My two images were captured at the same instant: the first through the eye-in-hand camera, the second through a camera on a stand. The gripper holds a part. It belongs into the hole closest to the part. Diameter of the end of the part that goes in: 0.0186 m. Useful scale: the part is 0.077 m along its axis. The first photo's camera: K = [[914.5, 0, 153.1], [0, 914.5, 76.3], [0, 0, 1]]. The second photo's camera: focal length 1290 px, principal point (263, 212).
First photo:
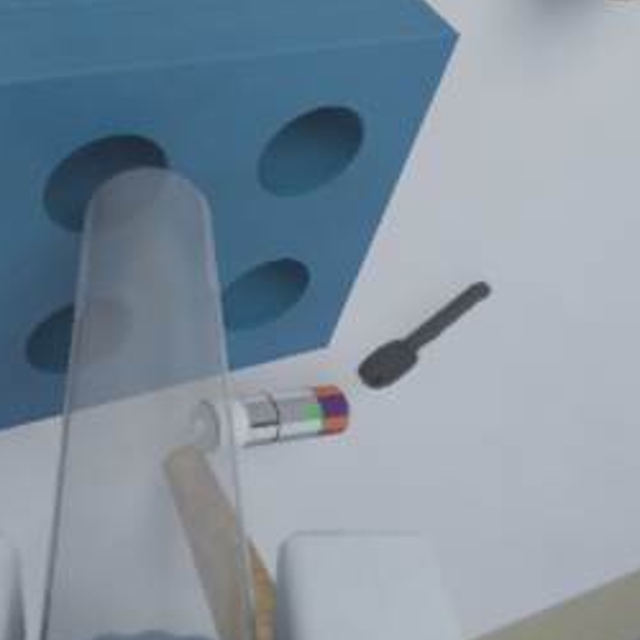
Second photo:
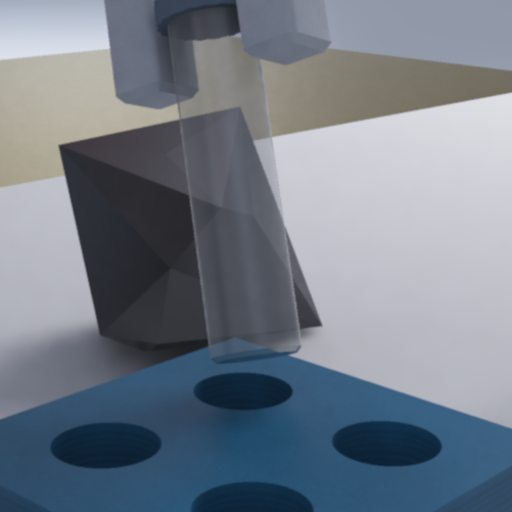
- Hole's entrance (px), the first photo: (107, 185)
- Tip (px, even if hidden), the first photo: (148, 218)
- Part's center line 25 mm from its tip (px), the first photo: (148, 330)
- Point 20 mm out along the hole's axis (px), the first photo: (154, 283)
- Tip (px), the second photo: (256, 357)
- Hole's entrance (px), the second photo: (243, 390)
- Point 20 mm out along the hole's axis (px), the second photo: (244, 297)
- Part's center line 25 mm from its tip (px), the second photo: (240, 236)
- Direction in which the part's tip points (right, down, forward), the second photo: [0.14, 0.98, -0.17]
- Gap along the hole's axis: 8.1 mm
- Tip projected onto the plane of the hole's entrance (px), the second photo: (256, 395)
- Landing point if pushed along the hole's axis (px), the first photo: (129, 181)

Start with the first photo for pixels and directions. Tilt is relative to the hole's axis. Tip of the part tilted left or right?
Right

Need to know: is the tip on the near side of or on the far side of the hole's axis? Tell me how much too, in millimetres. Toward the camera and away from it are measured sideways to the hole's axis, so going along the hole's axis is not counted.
1.5 mm to the far side

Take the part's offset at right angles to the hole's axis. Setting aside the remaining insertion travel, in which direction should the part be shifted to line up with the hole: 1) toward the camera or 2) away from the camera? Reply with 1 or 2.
1

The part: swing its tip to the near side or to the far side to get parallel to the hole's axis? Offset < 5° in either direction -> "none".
Near side
